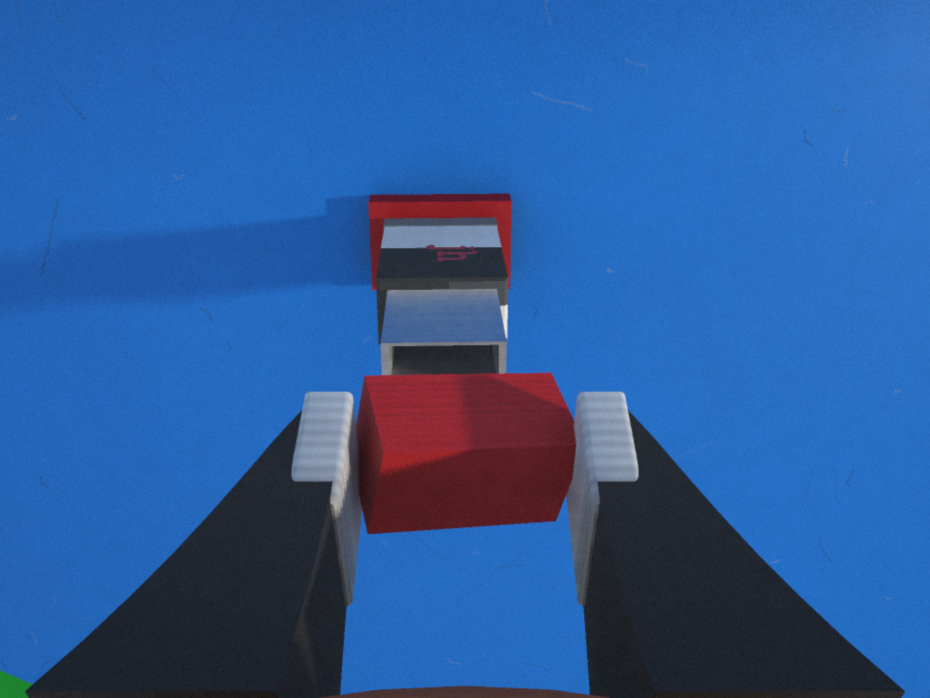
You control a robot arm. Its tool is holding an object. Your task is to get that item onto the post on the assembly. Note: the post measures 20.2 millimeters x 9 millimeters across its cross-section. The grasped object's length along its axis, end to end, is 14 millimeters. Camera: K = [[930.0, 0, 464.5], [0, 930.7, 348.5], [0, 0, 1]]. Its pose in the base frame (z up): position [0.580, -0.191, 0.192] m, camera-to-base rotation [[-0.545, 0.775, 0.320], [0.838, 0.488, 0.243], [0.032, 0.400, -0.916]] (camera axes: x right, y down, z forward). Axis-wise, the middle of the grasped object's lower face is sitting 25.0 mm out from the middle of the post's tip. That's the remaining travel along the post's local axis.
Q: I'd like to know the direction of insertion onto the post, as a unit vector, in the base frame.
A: [0.00, 0.00, -1.00]
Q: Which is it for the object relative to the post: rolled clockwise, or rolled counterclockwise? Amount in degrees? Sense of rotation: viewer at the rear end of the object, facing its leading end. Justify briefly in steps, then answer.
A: Across its leading end, its midline runs from (356, 415) to (537, 410)
Matched to the post, that would run from (356, 426) to (540, 399)
So it's rolled about 9° clockwise
Answer: clockwise, 9 deg
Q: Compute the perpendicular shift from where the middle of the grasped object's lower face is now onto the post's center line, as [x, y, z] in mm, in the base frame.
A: [4.4, 2.1, 0.0]
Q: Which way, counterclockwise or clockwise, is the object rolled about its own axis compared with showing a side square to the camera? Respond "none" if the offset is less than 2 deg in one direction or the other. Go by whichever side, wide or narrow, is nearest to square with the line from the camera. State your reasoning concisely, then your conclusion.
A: Across its leading end, its midline runs from (356, 415) to (537, 410)
Square to the camera, that would run from (360, 443) to (539, 382)
So it's rolled about 24° clockwise
Answer: clockwise
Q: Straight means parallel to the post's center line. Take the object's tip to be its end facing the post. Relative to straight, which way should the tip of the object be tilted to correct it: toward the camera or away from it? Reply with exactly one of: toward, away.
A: away
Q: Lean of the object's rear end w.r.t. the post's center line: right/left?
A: right
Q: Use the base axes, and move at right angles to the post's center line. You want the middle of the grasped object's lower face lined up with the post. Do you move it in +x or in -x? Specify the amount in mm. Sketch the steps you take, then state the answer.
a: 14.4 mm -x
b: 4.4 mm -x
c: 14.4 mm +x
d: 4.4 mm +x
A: Move right ≈ -0.7 mm, along [-0.56, 0.83, 0.00]
Move away from the camera ≈ 4.8 mm, along [0.83, 0.56, 0.00]
x: -0.7 × -0.56 + 4.8 × 0.83 = 4.4 mm
Answer: d
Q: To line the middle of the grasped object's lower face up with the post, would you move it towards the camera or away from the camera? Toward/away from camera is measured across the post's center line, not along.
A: away
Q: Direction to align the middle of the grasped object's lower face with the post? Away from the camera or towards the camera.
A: away
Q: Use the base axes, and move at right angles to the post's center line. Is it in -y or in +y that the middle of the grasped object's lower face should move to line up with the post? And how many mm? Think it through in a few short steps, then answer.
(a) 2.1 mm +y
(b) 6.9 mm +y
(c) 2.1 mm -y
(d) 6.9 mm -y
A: Move right ≈ -0.7 mm, along [-0.56, 0.83, 0.00]
Move away from the camera ≈ 4.8 mm, along [0.83, 0.56, 0.00]
y: -0.7 × 0.83 + 4.8 × 0.56 = 2.1 mm
Answer: a
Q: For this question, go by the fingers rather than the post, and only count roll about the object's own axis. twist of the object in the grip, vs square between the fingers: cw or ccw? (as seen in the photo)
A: cw
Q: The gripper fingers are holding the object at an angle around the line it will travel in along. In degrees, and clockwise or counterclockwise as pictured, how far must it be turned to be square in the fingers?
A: 12 degrees, counterclockwise
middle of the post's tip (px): (444, 367)
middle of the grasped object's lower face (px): (450, 412)
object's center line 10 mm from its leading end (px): (468, 466)
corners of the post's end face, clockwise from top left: (380, 343), (506, 341), (505, 392), (382, 393)
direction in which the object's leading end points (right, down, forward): [-0.24, -0.64, 0.73]
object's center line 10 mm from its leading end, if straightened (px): (451, 449)
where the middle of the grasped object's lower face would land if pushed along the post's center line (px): (447, 340)
